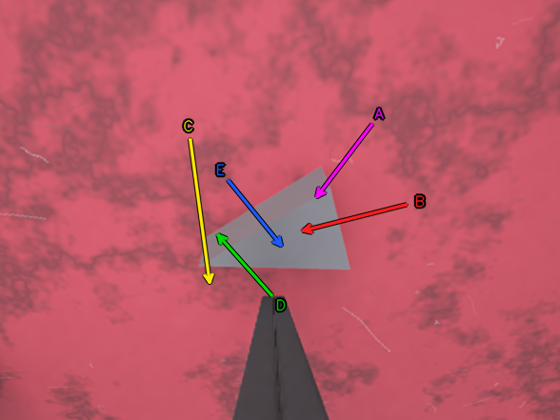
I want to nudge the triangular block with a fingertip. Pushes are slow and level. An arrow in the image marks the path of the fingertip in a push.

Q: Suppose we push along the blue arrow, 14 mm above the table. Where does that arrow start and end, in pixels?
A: From [228, 180] to [281, 245]

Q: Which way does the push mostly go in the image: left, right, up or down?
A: down

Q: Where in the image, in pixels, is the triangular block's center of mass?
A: [289, 228]

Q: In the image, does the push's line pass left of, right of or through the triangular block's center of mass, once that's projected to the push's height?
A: Left of it

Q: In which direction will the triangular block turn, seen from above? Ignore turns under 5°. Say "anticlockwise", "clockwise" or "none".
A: anticlockwise
